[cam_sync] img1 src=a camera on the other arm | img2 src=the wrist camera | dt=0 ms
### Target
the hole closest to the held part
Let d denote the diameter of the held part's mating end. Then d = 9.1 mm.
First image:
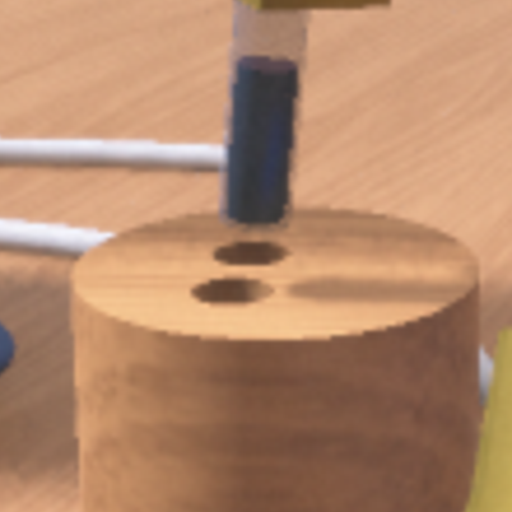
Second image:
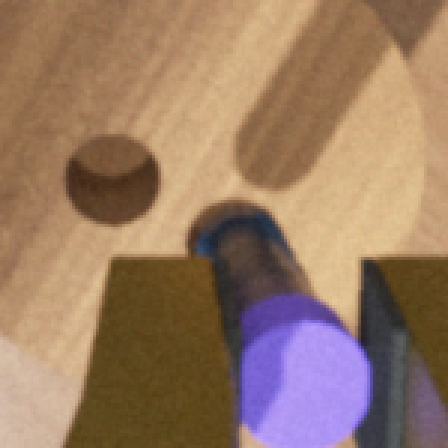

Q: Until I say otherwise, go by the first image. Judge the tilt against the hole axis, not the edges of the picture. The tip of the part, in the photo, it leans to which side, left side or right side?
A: left

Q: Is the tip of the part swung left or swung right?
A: It's swung left.

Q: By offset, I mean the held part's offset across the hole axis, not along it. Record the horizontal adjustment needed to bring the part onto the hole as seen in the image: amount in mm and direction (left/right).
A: 2.9 mm left

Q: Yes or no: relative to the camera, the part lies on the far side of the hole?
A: Yes
